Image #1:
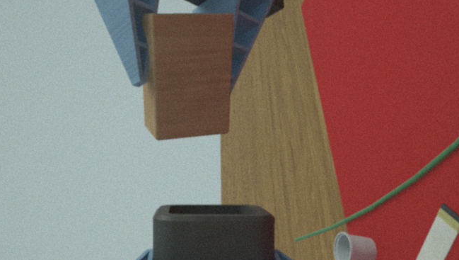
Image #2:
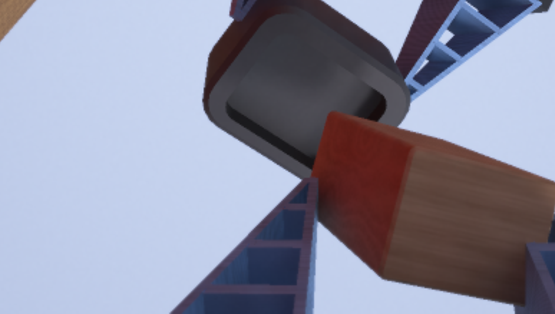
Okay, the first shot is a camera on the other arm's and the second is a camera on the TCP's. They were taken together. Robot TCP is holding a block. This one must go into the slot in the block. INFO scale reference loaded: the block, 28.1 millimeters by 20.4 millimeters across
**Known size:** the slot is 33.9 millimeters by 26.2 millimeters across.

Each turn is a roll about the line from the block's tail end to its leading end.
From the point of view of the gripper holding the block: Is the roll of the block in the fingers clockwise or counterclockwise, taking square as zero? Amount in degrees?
Clockwise, 16°
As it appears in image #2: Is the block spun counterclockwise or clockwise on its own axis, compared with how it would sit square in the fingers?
Clockwise
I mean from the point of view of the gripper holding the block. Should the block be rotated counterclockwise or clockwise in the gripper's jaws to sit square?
Counterclockwise
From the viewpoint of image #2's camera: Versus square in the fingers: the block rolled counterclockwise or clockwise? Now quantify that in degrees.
Clockwise, 16°
